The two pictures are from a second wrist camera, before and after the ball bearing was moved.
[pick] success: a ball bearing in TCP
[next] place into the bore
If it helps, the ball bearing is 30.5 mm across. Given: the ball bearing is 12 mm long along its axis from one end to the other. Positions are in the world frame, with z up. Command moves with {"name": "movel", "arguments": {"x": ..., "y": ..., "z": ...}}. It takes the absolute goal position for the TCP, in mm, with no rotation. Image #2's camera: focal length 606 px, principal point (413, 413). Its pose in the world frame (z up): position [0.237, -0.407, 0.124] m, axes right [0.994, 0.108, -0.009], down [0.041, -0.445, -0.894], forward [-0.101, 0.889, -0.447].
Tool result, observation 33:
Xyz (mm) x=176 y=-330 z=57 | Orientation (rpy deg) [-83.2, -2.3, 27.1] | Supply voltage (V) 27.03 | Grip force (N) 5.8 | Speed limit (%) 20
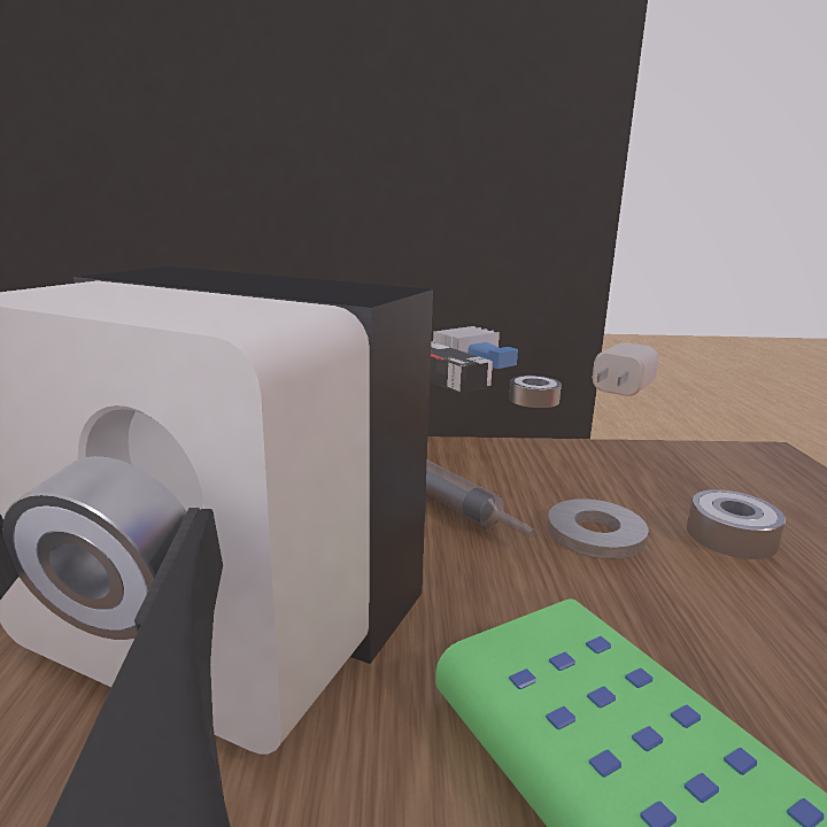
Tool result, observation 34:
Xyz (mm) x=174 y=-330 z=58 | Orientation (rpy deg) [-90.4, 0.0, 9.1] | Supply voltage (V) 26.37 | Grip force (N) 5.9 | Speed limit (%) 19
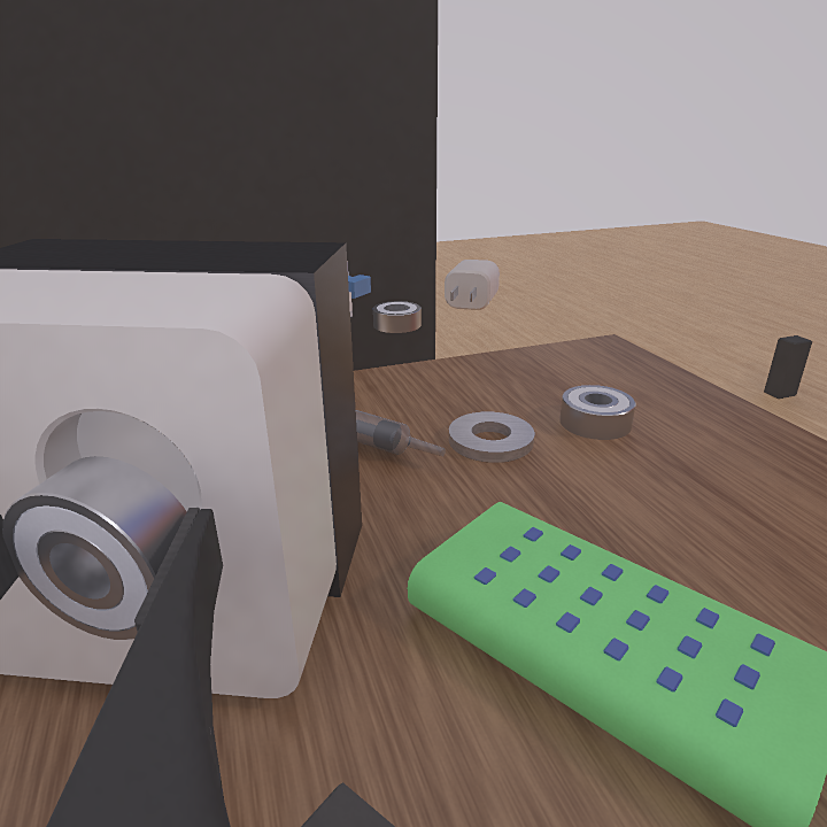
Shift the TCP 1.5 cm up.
{"name": "movel", "arguments": {"x": 174, "y": -330, "z": 73}}
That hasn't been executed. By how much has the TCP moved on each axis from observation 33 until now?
x=-2 y=0 z=1
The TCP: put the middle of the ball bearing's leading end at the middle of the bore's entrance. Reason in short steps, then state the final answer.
Now at x=174 y=-330 z=58
Move by x=-5 y=8 z=4
x: 174 - 5 = 169
y: -330 + 8 = -322
z: 58 + 4 = 62
So: {"name": "movel", "arguments": {"x": 169, "y": -322, "z": 62}}
